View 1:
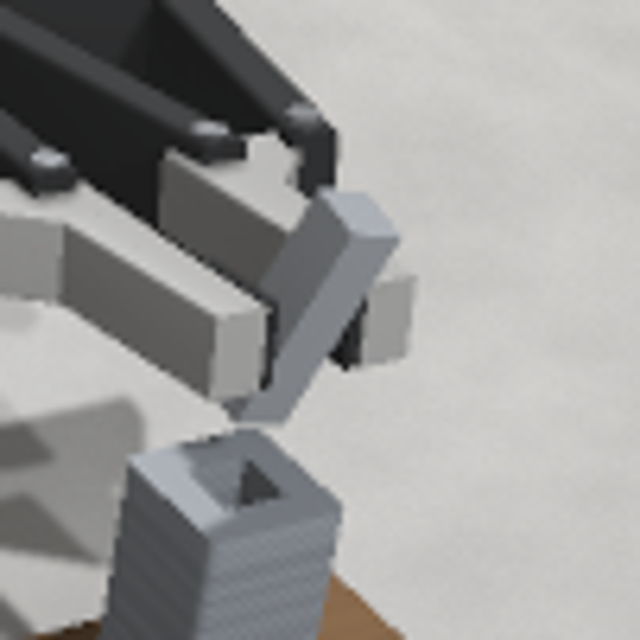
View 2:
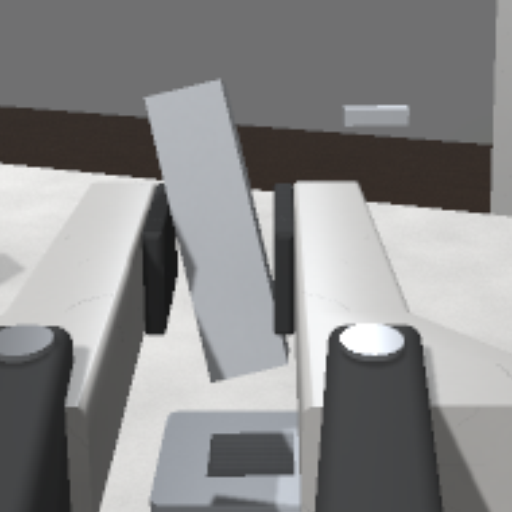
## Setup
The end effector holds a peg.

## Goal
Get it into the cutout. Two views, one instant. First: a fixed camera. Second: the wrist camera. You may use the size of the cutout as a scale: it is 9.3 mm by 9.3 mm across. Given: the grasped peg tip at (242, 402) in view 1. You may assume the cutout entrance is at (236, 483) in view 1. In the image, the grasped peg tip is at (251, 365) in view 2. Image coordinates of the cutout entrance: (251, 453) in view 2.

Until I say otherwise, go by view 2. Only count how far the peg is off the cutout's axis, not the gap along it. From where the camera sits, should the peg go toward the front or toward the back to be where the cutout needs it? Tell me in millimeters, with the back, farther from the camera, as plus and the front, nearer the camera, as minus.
+1.5 mm
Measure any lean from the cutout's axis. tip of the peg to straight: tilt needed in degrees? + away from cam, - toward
+13.2°
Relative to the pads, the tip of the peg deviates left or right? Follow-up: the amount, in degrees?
13.5 degrees right
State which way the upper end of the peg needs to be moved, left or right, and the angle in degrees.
Right, 13.1 degrees
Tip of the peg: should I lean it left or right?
Left.
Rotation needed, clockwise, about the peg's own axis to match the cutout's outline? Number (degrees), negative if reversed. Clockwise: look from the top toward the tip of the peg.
-0.2
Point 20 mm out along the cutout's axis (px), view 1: (262, 343)
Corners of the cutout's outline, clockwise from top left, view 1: (184, 471), (245, 456), (288, 495), (226, 511)
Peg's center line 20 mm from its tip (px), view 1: (320, 278)
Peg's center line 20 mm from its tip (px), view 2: (208, 181)
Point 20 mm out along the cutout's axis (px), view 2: (250, 278)
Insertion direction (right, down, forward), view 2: [0.00, 0.99, 0.15]
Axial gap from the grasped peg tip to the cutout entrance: 10.8 mm
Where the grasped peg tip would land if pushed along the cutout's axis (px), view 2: (252, 460)
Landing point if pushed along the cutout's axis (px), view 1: (229, 477)
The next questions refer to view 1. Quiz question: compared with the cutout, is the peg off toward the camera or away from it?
Away from it
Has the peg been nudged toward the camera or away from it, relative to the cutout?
Away from it
